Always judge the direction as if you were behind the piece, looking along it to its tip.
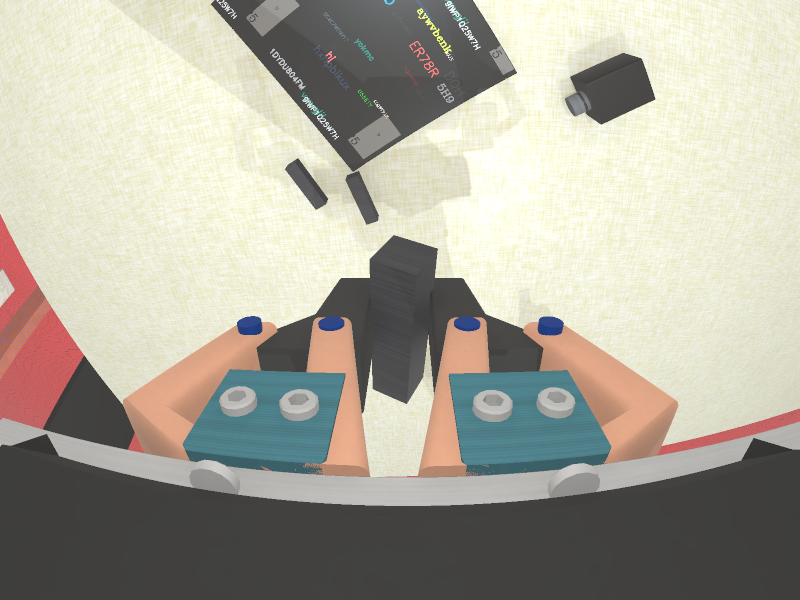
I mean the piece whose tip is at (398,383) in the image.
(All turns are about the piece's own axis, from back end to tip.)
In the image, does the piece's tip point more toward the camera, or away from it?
away
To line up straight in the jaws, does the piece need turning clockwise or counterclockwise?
counterclockwise
